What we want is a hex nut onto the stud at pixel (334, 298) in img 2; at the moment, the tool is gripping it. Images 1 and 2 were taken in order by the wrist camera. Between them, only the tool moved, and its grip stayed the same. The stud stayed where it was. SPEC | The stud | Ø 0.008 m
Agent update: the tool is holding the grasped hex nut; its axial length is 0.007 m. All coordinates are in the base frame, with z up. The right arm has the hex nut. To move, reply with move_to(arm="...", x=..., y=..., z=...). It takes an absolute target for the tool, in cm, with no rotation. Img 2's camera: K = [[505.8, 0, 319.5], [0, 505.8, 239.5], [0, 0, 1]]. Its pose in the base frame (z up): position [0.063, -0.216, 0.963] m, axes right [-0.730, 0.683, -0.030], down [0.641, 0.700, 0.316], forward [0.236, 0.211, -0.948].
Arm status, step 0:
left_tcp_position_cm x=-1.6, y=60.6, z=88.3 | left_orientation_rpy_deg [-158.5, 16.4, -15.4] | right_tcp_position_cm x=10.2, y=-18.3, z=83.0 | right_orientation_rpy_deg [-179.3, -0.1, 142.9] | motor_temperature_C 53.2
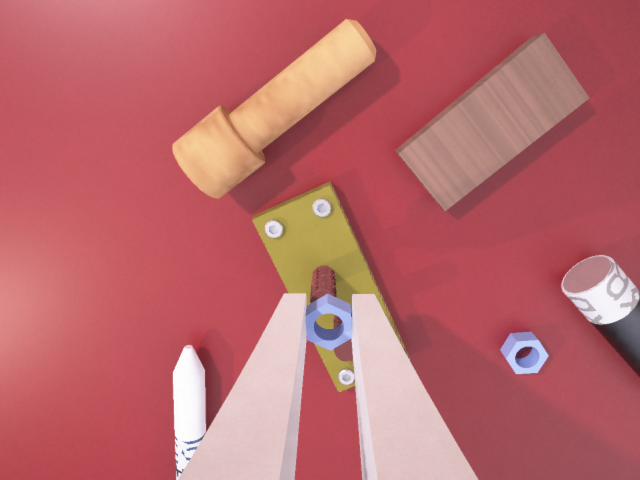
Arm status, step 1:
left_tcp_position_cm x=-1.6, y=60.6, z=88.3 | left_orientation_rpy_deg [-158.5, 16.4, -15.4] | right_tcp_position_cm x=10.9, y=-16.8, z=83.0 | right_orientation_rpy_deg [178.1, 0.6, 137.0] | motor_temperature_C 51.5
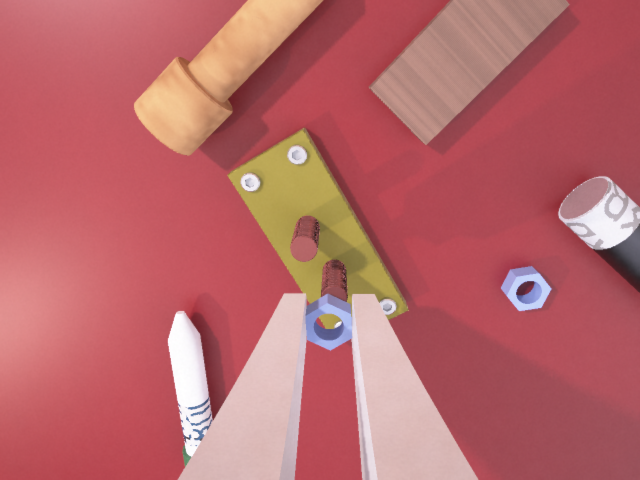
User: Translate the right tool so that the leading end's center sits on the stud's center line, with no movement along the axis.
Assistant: move_to(arm="right", x=10.4, y=-17.1, z=83.0)

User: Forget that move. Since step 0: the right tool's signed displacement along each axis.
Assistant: x=0.7, y=1.5, z=0.0
